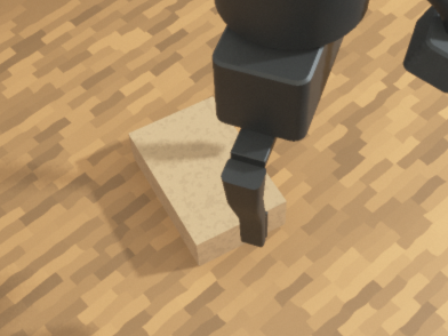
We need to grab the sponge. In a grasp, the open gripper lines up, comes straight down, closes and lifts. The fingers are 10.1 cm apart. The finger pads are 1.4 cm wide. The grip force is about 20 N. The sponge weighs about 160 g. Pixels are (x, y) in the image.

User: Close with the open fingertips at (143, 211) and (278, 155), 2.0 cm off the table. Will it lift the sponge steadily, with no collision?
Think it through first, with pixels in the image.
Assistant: Way in: clear.
The fingers overlap it by 0.9 cm from their tips.
Width at the pads: 6.6 cm
Once gripped, the pads press on it head-on.
Weight: about 160 g
Center of mass: (206, 178), 0.9 cm horizontally from the middle of where it's gripped
The pads can hold that.
Answer: Yes.
